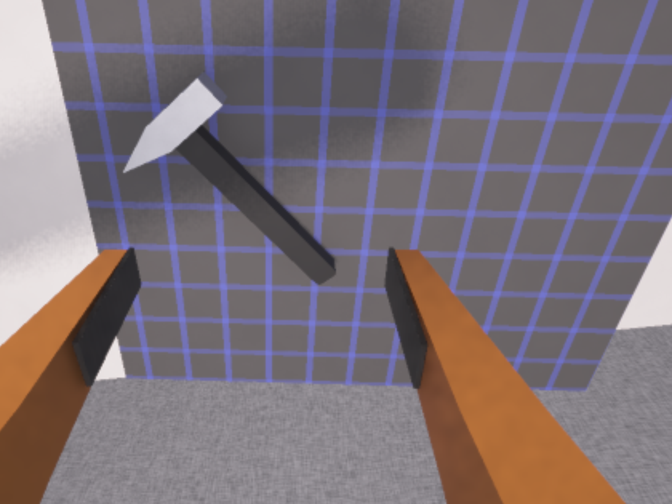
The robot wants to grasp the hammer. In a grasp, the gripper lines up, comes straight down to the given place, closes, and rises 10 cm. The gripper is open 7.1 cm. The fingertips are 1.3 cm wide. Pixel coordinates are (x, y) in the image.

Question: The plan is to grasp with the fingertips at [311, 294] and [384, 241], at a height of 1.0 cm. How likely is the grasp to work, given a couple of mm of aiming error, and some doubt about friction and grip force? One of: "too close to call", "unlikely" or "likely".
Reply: unlikely
